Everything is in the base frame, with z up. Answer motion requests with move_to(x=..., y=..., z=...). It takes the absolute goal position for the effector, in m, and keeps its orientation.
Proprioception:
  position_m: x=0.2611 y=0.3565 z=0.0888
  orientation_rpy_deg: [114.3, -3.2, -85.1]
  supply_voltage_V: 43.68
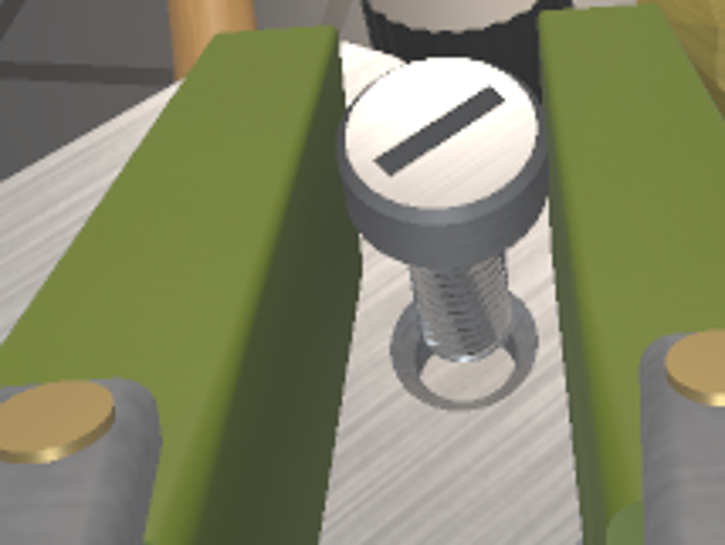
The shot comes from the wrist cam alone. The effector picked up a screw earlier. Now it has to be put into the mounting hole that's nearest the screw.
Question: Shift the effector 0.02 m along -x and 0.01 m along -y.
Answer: move_to(x=0.2411, y=0.3465, z=0.0888)
